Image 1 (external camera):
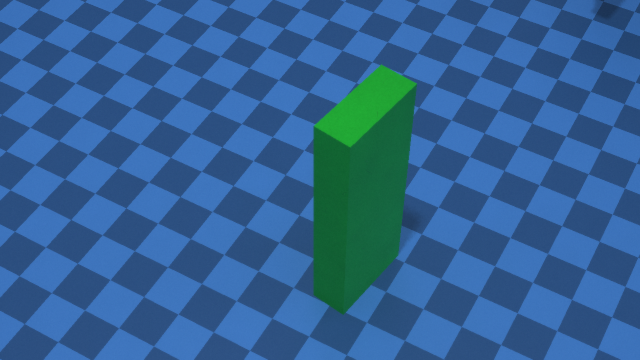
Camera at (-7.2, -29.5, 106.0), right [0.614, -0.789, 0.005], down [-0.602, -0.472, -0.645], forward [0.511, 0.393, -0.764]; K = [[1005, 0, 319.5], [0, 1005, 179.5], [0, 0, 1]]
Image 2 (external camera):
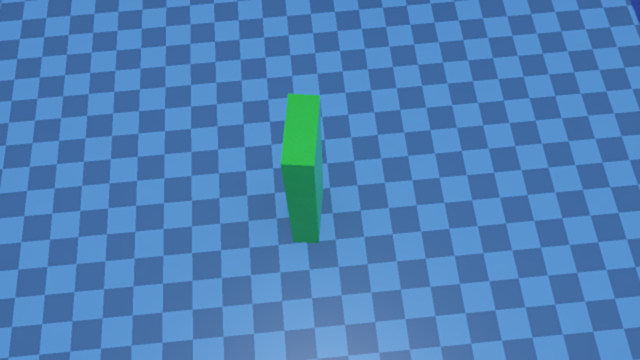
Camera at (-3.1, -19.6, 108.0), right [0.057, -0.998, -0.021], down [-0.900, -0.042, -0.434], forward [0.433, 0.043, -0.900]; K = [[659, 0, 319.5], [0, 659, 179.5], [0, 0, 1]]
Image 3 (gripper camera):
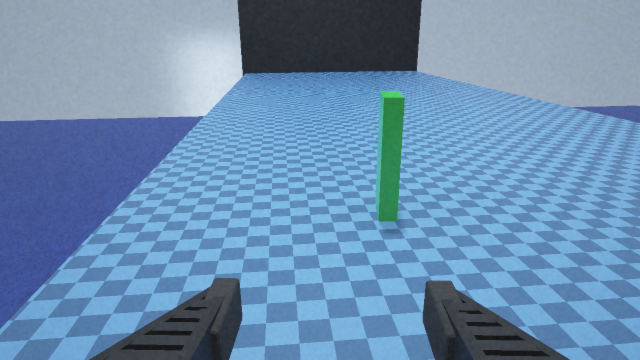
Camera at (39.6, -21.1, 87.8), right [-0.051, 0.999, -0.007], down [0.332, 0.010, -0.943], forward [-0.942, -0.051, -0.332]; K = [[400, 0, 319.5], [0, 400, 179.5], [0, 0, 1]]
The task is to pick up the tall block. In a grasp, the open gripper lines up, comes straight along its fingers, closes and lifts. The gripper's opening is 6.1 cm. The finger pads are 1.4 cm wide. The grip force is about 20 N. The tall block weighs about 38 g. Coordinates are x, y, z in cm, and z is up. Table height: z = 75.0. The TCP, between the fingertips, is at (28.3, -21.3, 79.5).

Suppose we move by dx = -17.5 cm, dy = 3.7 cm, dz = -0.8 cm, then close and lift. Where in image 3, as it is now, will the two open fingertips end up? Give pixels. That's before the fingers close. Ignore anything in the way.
(345, 166) and (427, 166)

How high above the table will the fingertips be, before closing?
3.7 cm

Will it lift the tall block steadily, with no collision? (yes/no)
yes
